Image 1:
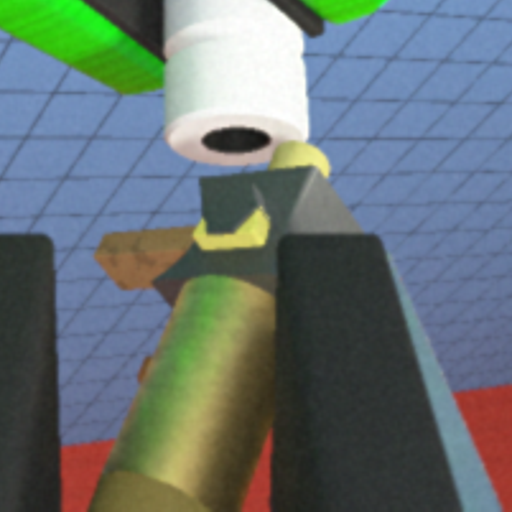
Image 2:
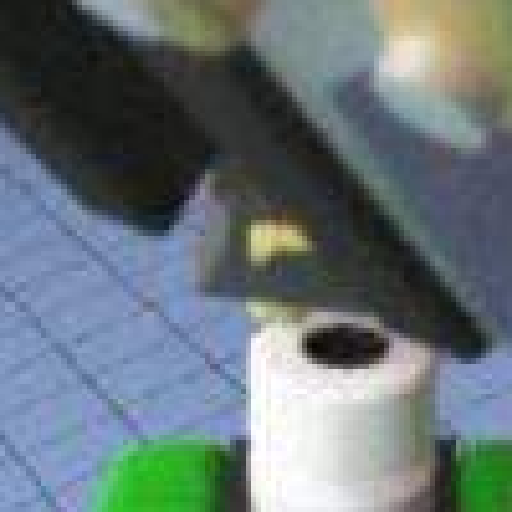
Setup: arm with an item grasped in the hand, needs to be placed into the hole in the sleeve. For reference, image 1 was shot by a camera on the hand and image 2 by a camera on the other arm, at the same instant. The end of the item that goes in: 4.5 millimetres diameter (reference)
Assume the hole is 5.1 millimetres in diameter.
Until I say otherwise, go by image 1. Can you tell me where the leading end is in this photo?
[302, 159]

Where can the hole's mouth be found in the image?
[236, 140]

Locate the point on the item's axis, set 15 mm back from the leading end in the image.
[237, 324]

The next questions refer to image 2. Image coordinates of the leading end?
[280, 296]

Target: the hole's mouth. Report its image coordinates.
[345, 346]

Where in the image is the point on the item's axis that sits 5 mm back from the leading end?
[291, 247]

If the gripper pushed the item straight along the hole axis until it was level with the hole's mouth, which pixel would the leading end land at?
[280, 319]

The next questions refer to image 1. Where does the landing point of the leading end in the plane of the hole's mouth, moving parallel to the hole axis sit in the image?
[301, 140]

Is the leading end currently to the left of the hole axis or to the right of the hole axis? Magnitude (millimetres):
5.0 mm right

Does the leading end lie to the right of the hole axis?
yes

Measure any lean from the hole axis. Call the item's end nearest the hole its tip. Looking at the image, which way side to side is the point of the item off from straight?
Right

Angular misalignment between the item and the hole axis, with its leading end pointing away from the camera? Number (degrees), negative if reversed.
17

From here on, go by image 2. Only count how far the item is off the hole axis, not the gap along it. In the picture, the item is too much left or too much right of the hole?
Too much left

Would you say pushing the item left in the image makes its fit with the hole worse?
Yes
